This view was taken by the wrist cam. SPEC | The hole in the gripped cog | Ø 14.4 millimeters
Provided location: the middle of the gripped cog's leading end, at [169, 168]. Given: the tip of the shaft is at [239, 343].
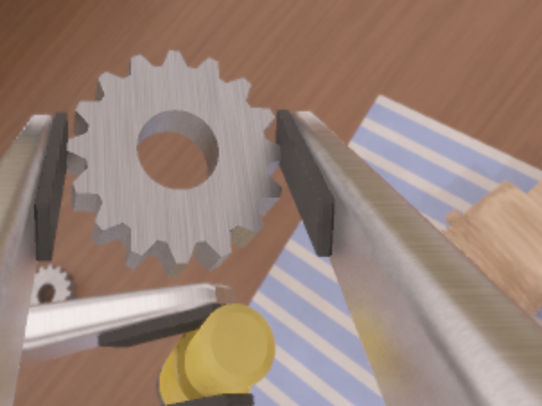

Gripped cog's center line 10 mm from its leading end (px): [177, 149]
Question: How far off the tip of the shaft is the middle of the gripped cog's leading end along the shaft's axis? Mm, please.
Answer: Hard to tell when looking along the axis: about 0 to 15 mm. A side view would help.
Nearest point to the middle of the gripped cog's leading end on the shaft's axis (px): [246, 337]
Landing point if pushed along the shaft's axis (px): [166, 181]
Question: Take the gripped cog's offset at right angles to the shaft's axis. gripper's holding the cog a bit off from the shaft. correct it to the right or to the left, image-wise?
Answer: to the right
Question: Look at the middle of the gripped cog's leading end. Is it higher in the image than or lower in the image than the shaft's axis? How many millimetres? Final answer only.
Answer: Higher, 28.3 mm
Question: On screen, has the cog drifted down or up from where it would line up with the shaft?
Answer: Up
